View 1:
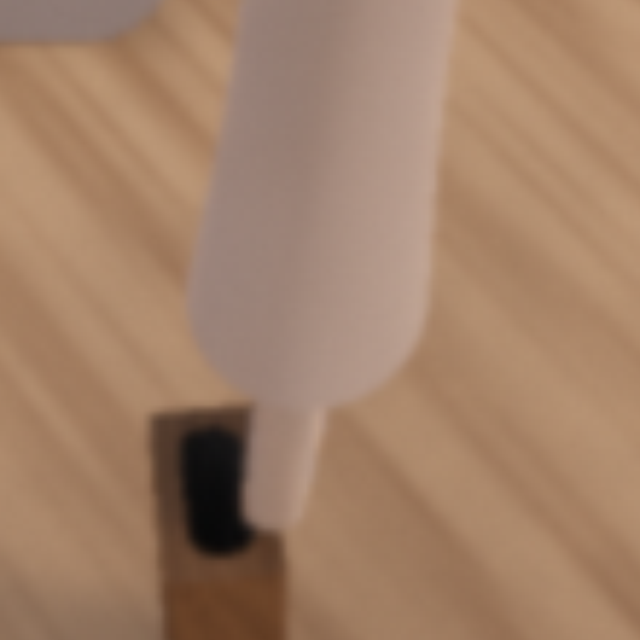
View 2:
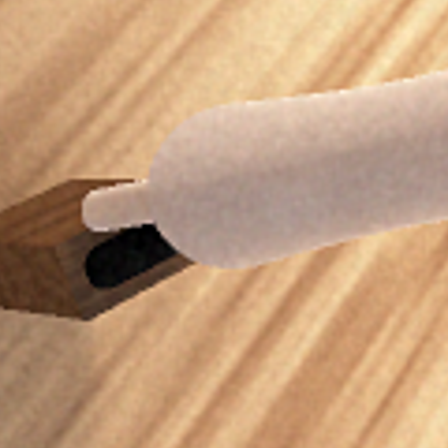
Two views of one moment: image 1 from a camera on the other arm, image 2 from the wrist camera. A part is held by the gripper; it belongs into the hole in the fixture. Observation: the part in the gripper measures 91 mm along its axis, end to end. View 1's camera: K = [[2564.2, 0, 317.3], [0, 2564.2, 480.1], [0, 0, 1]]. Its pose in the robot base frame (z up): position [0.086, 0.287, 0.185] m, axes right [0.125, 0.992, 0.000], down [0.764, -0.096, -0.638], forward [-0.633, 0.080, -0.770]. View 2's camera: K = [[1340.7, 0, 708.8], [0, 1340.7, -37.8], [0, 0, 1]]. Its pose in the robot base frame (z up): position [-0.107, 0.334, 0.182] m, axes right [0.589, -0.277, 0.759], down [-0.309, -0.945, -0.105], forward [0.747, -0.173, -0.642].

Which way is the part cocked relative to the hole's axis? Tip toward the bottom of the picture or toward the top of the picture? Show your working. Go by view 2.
Tip at (133, 205)
50 mm back along its center line: (425, 149)
If it were straight, that would be at (406, 211)
The difference has a component of 64.2 px toward the top of the picture
At about 11.33 px/mm, that's 64.2 / 11.33 = 5.7 mm
Its tail end leans asin(5.7 / 50) = 7° that way, so its tip points toward the bottom of the picture
=> Down
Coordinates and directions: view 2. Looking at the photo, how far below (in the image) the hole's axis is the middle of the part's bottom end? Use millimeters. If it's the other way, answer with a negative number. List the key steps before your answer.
Tip at (133, 205), hole at (141, 247)
Gap along the axis ≈ 2.0 mm
Pushed straight in, it lands at (125, 205)
Its miss has a component of 41.8 px toward the top of the picture
Scale that way ≈ 9.02 px/mm
Offset = 41.8 / 9.02 = 4.6 mm
=> -4.6
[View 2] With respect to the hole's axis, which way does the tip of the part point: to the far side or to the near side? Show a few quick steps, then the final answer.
Tip at (133, 205)
50 mm back along its center line: (425, 149)
If it were straight, that would be at (406, 211)
The difference has a component of 15.0 px to the far side
At about 9.08 px/mm, that's 15.0 / 9.08 = 1.7 mm
Its tail end leans asin(1.7 / 50) = 2° that way, so its tip points to the near side
=> Near side
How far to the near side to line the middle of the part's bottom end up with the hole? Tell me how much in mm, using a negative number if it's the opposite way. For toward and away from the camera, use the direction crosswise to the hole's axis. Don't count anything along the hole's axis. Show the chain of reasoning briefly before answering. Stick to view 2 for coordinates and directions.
View 2: tip at (133, 205), hole at (141, 247)
View 1: tip at (283, 467), hole at (215, 490)
Let g be the gap along the axis, d the offset away from view 2's camera, and s the offset downward in view 2
s ≈ -4.6 mm
In view 2 it looks -1.5 mm out along the axis: 0.45 g + 0.89 d + 0.03 s = -1.5
In view 1 it looks 1.5 mm out along the axis: 0.64 g - 0.7 d + 0.33 s = 1.5
Solving: g = 2.0 mm, d = -2.5 mm
=> -2.5
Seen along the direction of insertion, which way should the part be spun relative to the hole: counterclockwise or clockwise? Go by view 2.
It should be spun counterclockwise.
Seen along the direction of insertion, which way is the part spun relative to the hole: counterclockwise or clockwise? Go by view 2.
It's spun clockwise.
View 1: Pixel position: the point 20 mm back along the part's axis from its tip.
(306, 303)
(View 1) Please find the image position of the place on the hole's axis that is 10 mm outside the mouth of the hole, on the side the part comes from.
(211, 405)
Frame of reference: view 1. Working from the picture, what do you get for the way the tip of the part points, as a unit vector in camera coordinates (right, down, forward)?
[-0.09, 0.58, 0.81]
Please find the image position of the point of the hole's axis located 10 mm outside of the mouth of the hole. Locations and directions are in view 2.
(186, 250)
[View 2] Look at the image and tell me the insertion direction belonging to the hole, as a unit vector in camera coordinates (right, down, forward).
[-0.76, 0.10, 0.64]
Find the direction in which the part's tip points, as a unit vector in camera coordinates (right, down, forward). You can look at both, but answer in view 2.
[-0.78, 0.21, 0.59]
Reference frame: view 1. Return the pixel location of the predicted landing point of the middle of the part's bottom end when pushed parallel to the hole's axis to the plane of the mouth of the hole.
(283, 484)
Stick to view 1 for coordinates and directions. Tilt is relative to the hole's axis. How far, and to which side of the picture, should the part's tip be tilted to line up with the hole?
5° to the right
